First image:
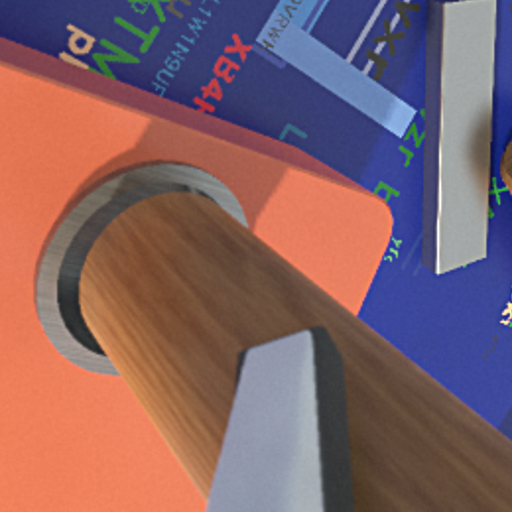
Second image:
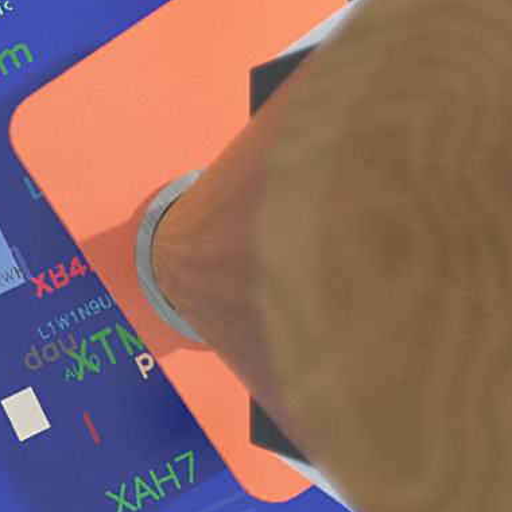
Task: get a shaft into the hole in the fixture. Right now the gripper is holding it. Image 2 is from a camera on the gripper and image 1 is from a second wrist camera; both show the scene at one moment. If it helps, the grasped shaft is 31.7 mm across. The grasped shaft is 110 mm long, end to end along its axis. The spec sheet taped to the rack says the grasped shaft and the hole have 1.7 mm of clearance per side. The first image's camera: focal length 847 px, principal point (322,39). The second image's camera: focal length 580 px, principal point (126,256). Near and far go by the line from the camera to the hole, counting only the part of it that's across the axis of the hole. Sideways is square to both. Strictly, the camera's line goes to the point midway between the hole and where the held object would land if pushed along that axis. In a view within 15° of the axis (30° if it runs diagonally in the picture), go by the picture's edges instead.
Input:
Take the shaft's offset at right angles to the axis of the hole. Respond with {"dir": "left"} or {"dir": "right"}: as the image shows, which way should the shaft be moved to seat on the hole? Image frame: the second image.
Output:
{"dir": "right"}
